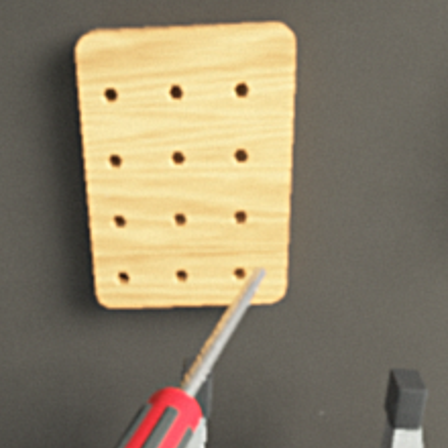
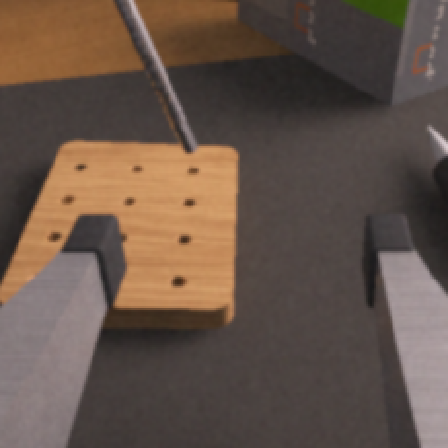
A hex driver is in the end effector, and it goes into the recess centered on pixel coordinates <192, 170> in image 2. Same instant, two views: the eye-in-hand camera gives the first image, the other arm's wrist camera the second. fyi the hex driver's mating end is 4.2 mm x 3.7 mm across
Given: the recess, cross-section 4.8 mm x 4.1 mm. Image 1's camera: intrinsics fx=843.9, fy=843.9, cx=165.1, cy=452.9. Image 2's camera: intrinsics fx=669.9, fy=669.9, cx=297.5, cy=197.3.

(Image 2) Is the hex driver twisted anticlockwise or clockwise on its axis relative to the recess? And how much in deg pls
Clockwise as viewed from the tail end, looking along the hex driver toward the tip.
Can't tell exactly from this view: probably between 17° clockwise and 18° anticlockwise. A closer look or another angle would help.

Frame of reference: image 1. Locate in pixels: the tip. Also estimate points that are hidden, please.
x=259, y=272

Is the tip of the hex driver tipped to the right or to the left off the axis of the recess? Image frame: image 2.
right

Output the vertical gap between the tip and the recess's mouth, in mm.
36.5 mm

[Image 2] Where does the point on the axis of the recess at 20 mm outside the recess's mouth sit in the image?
x=191, y=122

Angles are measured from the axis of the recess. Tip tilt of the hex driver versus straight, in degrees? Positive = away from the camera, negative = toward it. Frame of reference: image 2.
+2°

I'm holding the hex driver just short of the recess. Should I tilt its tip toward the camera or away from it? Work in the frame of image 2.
Toward the camera.

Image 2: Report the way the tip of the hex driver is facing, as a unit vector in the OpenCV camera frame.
[0.25, 0.74, 0.63]

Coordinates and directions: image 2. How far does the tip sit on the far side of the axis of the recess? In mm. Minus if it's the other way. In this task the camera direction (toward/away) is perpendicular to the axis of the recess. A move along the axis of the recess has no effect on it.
-44.4

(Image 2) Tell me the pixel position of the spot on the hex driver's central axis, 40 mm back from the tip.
x=132, y=20

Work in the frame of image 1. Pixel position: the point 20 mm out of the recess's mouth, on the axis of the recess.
x=246, y=102

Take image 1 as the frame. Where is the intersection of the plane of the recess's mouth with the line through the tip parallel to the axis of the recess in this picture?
x=249, y=233

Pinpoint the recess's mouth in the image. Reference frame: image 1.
x=240, y=90

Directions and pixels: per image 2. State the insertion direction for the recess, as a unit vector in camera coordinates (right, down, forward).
[-0.08, 0.81, 0.58]

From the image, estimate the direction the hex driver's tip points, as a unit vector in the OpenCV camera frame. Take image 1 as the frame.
[0.33, -0.56, 0.76]

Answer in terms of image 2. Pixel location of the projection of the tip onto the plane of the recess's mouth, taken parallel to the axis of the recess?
x=192, y=250

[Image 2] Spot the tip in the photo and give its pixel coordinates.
x=190, y=150

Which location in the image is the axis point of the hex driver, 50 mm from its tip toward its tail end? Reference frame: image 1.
x=210, y=352

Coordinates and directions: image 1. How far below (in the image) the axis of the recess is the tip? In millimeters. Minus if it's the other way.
44.1

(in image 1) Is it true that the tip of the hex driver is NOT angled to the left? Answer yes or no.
yes

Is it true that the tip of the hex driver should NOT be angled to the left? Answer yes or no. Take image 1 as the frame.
no
